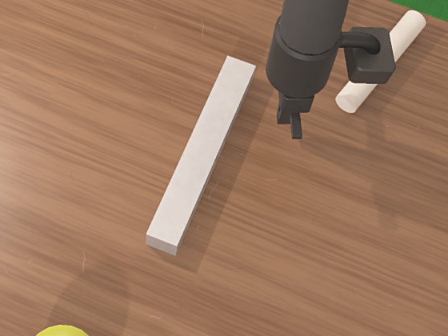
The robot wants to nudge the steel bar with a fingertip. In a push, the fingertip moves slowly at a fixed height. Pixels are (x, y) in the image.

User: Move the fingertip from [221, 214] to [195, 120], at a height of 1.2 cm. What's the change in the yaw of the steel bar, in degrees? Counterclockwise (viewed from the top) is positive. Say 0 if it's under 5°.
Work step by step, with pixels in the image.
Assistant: In the image, it goes mostly up.
The center of mass is at [202, 152].
The push's line passes through the center of mass.
Pushing up, through the center of mass, slides it with almost no turn.
Answer: 0
